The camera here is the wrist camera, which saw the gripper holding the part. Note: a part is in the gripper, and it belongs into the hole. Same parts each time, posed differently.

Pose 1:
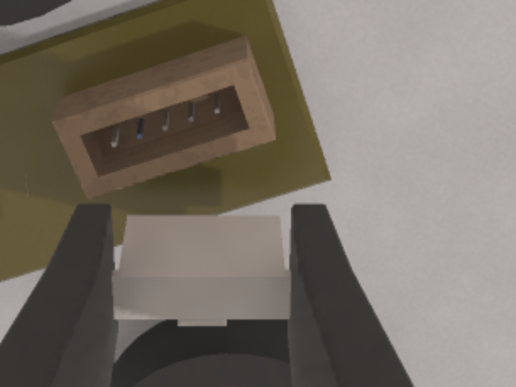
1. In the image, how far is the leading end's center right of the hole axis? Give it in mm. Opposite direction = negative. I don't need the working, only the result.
+7.0
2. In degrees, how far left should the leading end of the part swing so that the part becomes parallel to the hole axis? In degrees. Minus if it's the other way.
0
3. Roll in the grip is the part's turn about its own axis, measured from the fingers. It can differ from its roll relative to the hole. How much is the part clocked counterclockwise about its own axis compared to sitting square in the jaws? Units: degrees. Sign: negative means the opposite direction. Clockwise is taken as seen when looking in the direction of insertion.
0
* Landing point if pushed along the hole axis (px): [203, 231]

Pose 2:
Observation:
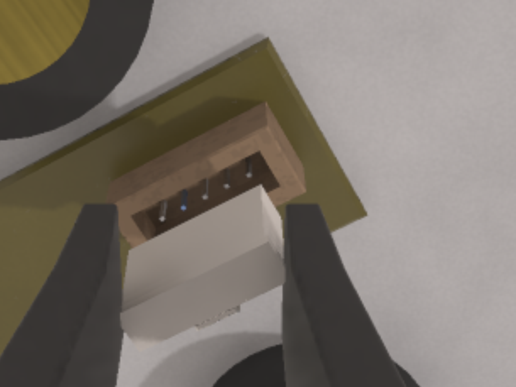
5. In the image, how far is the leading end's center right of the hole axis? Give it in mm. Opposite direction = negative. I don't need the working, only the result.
+0.1
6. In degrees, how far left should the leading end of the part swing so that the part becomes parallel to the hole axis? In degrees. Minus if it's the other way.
0
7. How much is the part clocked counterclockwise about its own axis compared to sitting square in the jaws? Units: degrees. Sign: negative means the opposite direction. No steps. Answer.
+29
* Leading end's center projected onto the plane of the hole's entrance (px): [205, 202]

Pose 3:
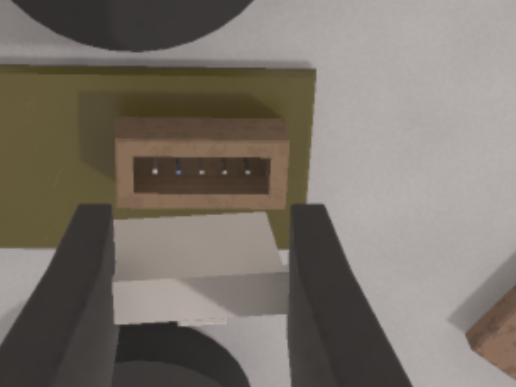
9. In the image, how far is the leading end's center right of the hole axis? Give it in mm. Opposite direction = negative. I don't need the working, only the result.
-2.6
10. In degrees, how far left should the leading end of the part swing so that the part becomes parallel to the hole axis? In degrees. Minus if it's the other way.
-4
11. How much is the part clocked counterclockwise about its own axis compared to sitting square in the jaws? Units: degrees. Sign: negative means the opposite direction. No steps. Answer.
0
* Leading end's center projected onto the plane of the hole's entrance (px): [187, 163]

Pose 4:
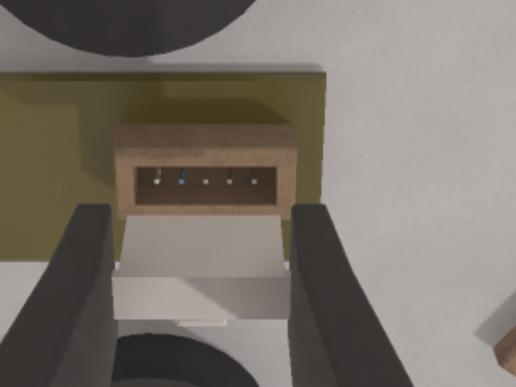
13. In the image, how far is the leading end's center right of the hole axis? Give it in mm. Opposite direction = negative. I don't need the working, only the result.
0.0
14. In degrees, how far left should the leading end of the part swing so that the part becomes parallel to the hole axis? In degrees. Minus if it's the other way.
0
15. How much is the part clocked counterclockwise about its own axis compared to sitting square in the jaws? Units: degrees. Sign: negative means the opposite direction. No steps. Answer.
0
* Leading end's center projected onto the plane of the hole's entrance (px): [205, 185]
